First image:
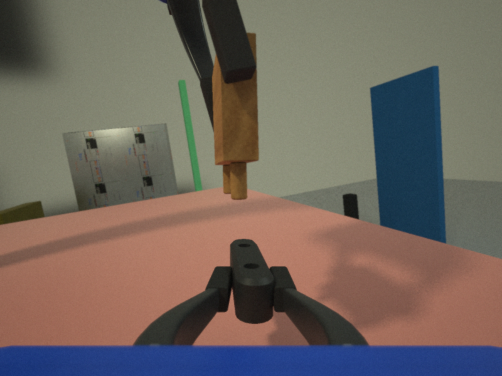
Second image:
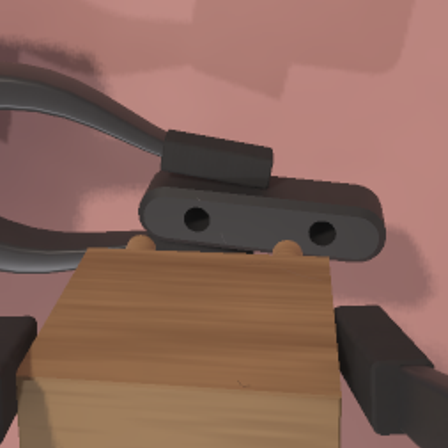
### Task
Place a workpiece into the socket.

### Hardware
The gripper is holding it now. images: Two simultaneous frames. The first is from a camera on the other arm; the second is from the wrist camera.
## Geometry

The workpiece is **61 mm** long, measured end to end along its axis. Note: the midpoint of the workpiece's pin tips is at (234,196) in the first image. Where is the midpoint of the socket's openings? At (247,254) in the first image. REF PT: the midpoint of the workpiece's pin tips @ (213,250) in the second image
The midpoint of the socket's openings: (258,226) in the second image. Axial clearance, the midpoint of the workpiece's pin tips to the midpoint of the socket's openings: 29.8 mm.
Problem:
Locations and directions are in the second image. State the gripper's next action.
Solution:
Swing the workpiece's tail end 2° away from the viewer, pivoting on its tip. Turn it 4° clockwise, as seen from its tail end. Shift the workpiece 9.2 mm to the right and 6.1 mm away from the viewer. Then guide it straight in.
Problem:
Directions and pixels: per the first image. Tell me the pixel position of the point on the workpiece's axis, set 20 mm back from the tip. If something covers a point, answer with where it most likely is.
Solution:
(232,151)
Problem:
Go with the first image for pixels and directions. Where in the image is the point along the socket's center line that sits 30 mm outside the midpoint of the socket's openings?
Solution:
(248,193)
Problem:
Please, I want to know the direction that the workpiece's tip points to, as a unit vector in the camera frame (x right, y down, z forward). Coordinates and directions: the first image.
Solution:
[0.03, 1.00, 0.06]
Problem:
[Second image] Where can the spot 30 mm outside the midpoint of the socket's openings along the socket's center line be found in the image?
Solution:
(249,284)
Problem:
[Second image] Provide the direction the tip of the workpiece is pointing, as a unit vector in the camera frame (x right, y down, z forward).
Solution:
[0.14, -0.23, 0.96]
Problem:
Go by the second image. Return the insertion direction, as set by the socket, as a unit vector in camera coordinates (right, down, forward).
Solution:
[0.17, -0.26, 0.95]
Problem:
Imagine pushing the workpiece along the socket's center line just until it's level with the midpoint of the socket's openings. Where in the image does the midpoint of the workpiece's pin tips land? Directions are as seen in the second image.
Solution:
(228,196)
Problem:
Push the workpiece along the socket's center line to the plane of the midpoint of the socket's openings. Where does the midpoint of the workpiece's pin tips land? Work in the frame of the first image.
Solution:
(233,260)
